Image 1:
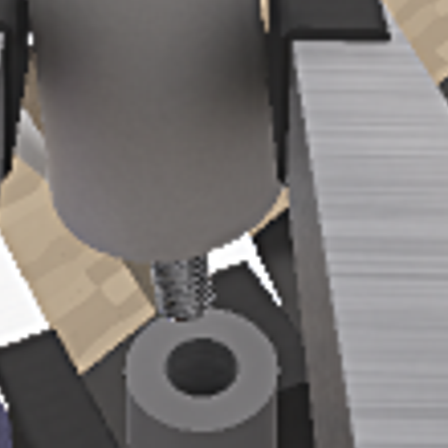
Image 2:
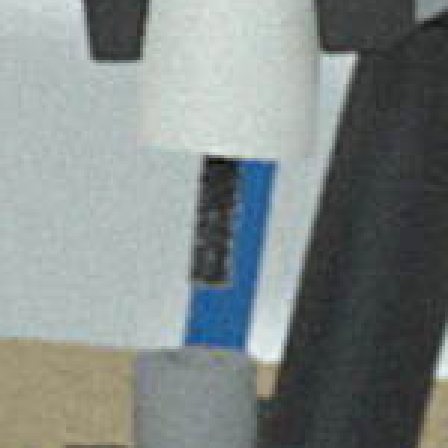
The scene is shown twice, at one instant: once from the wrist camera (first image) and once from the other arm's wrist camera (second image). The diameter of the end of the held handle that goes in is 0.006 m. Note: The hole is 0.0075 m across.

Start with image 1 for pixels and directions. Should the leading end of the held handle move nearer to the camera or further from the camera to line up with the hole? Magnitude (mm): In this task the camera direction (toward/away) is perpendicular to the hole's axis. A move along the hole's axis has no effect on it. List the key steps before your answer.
Image 1: tip at (185, 299), hole at (201, 367)
Image 2: tip at (208, 283), hole at (195, 359)
Let g be the gap along the axis, d the offset away from image 1's camera, and s the offset to the right in image 1
s ≈ -1.6 mm
In image 1 it looks 6.3 mm out along the axis: 0.66 g + 0.75 d = 6.3
In image 2 it looks 9.4 mm out along the axis: 0.98 g - 0.19 d + 0.08 s = 9.4
Solving: g = 9.7 mm, d = -0.1 mm
Answer: further, 0.1 mm
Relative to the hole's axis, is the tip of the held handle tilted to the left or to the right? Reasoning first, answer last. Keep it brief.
Tip at (185, 299)
30 mm back along its center line: (153, 66)
If it were straight, that would be at (182, 62)
The difference has a component of 29.3 px to the left
At about 10.79 px/mm, that's 29.3 / 10.79 = 2.7 mm
Its back end leans asin(2.7 / 30) = 5° that way, so its tip points to the right
Answer: right
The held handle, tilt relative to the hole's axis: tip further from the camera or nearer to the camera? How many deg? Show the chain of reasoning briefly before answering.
Tip at (185, 299)
30 mm back along its center line: (153, 66)
If it were straight, that would be at (182, 62)
The difference has a component of 2.7 px nearer to the camera
At about 7.14 px/mm, that's 2.7 / 7.14 = 0.4 mm
Its back end leans asin(0.4 / 30) = 1° that way, so its tip points further from the camera
Answer: further, 1°
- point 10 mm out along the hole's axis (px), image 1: (201, 295)
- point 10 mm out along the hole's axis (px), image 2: (196, 280)
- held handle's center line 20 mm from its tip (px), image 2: (225, 125)
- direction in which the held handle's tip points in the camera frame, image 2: [-0.10, 0.99, 0.11]
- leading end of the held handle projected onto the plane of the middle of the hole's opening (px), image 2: (207, 360)
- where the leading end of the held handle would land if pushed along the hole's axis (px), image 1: (186, 369)
